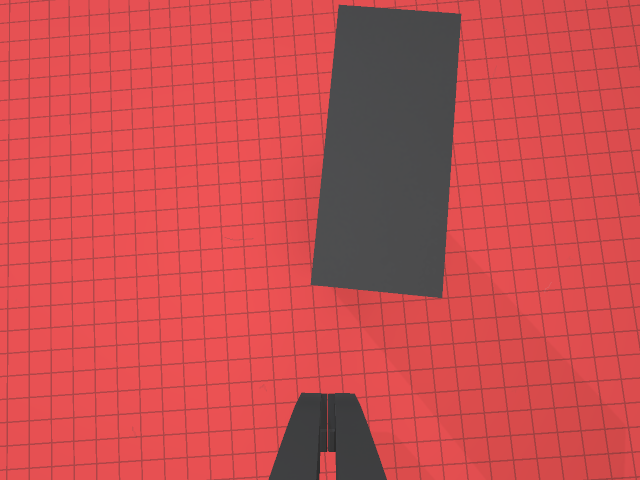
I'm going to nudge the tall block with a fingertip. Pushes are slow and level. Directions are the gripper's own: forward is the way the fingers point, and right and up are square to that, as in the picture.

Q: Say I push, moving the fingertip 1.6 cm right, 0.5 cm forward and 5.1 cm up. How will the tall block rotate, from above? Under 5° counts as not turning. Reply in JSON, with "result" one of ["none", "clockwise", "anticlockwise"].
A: {"result": "anticlockwise"}
